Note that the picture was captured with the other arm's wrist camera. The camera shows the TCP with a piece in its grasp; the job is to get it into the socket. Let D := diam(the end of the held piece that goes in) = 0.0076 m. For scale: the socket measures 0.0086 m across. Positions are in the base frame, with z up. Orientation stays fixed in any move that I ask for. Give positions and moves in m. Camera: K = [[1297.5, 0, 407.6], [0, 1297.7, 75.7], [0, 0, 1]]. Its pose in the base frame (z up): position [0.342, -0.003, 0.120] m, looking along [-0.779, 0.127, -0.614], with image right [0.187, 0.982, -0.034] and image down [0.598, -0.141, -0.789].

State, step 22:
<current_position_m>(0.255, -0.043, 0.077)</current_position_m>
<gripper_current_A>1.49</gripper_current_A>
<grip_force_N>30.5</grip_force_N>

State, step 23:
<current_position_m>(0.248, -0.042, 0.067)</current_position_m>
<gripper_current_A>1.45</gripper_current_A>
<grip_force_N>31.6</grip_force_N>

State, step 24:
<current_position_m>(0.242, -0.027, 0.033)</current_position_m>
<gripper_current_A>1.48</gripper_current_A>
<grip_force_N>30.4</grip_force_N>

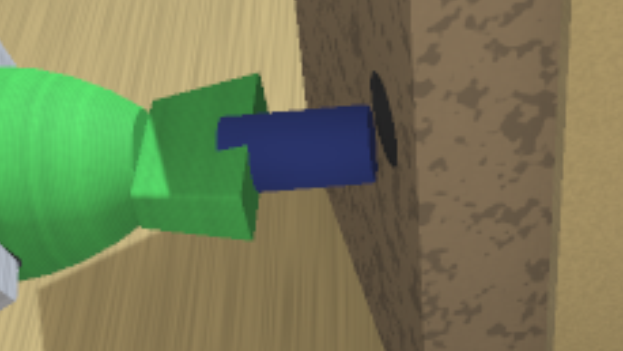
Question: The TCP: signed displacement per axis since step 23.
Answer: (-0.006, 0.015, -0.034)
